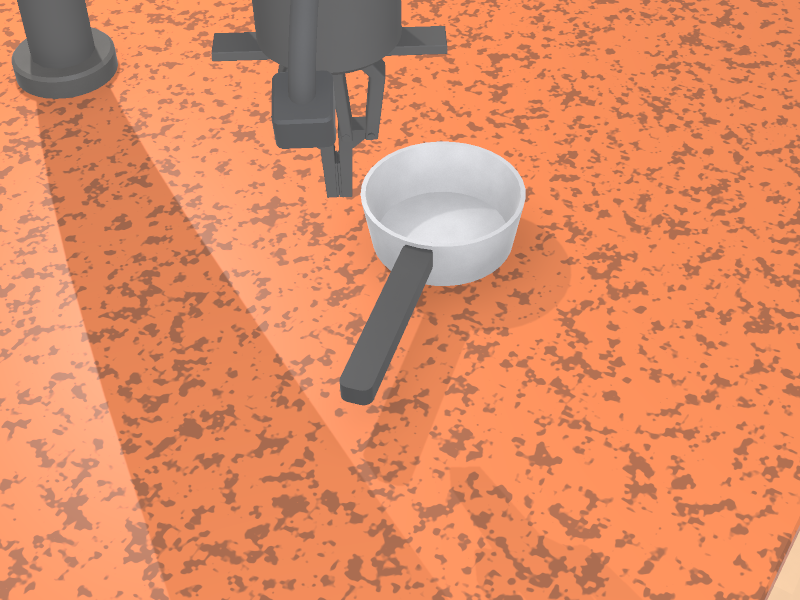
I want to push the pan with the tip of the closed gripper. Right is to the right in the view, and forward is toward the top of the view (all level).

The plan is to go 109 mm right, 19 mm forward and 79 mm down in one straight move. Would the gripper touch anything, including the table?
No
